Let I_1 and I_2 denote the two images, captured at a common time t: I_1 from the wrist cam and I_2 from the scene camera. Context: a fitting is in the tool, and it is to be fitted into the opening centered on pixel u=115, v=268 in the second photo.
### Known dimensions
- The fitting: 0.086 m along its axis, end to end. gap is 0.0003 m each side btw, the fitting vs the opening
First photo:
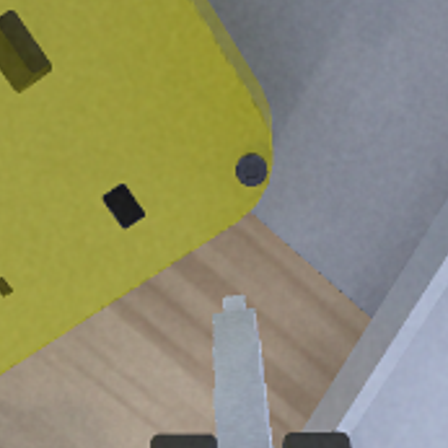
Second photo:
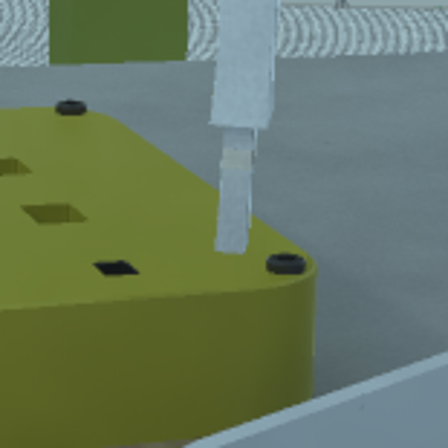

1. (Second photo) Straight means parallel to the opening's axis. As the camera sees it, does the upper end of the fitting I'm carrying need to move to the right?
No

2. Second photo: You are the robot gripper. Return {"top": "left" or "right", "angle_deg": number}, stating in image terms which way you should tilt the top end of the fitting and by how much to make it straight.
{"top": "left", "angle_deg": 3}

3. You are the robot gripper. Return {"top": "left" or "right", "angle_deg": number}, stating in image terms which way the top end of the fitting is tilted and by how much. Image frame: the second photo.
{"top": "right", "angle_deg": 3}

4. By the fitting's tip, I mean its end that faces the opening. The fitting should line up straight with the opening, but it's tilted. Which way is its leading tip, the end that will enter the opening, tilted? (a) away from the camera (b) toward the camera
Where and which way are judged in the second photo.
b

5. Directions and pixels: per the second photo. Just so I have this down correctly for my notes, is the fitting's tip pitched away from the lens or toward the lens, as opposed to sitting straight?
Toward

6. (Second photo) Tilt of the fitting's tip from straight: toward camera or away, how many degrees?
Toward, 3°

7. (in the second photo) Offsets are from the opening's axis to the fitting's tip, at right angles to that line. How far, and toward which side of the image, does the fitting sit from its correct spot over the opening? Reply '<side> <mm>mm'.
right 12.8mm

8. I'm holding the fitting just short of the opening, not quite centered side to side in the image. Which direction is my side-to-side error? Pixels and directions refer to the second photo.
Rightward.

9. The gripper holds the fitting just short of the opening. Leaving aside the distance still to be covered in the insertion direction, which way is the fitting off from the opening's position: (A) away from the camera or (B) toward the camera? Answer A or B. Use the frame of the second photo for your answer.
B
